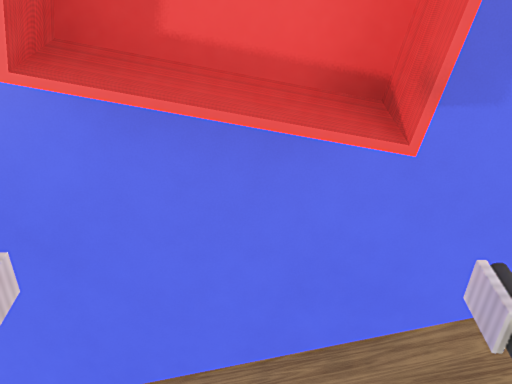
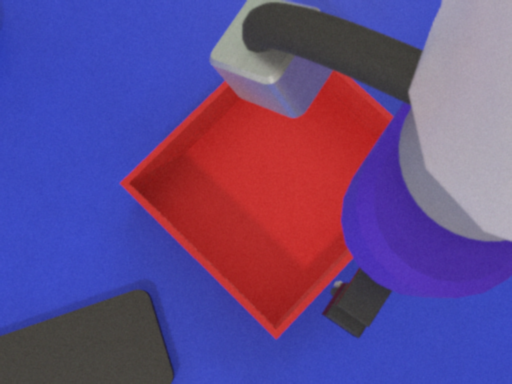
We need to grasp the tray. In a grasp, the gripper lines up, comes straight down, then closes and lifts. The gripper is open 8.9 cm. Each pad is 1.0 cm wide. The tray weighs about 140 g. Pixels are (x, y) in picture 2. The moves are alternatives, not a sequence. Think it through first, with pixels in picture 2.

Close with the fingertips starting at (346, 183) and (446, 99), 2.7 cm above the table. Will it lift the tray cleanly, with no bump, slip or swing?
Way in: clear.
The fingers overlap it by 2.0 cm from their tips.
Width at the pads: 0.4 cm
Once gripped, the pads press on it head-on.
Weight: about 140 g
Center of mass: (280, 181), 8.2 cm horizontally from the middle of where it's gripped
The pads can hold that.
Answer: Yes.

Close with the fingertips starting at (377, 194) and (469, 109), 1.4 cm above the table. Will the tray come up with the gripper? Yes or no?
Way in: clear.
The fingers overlap it by 3.4 cm from their tips.
Width at the pads: 0.4 cm
Once gripped, the pads press on it head-on.
Weight: about 140 g
Center of mass: (280, 181), 9.1 cm horizontally from the middle of where it's gripped
The pads can hold that.
Answer: Yes

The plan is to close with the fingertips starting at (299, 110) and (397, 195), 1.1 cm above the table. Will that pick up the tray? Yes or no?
Way in: a finger hits the tray at (418, 181).
Answer: No
